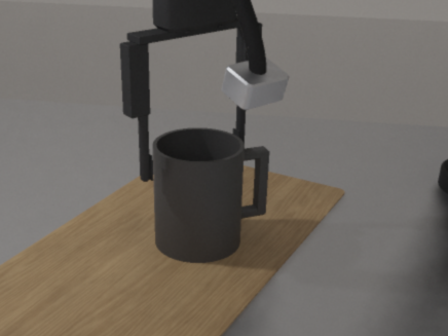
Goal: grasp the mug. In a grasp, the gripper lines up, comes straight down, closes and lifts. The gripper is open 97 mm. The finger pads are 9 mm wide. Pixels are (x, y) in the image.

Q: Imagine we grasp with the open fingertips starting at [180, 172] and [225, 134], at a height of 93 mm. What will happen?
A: It's held firmly, and lifts cleanly.
